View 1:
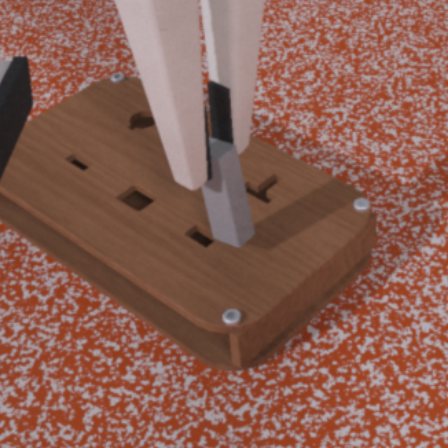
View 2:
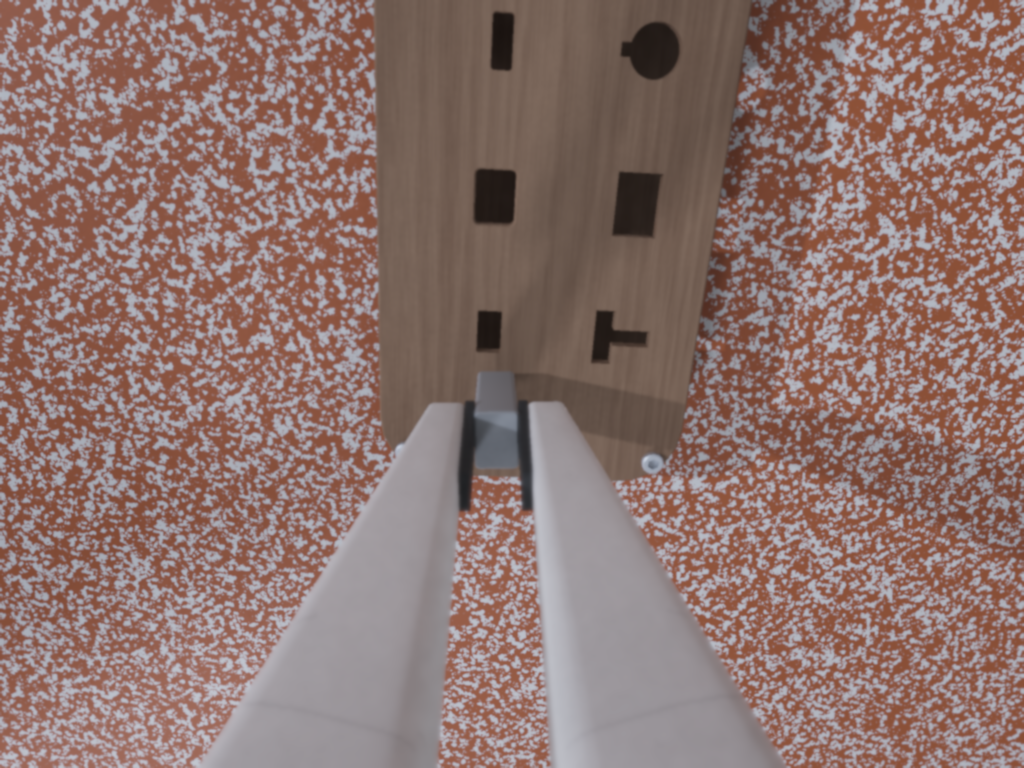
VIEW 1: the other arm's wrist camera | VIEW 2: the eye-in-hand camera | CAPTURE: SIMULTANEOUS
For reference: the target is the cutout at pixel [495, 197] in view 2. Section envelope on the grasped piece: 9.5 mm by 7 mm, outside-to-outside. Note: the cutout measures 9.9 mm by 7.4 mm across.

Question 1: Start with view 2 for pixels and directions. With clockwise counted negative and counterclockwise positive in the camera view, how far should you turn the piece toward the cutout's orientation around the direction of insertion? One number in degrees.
-4°
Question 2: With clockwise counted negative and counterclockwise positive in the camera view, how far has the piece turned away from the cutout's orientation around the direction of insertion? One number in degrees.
+4°
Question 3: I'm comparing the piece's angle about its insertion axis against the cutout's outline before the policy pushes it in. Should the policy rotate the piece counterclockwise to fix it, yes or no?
No.
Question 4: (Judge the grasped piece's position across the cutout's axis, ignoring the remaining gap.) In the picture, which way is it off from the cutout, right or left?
right
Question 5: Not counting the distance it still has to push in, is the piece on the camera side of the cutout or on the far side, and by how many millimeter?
On the far side, 37 mm.
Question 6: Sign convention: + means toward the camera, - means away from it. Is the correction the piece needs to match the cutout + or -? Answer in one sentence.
The correction is +.
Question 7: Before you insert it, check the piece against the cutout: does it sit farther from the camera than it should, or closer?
Farther
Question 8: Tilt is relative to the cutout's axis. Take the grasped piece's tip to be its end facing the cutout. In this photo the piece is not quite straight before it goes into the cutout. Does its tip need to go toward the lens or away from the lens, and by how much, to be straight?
Toward the lens, 8°
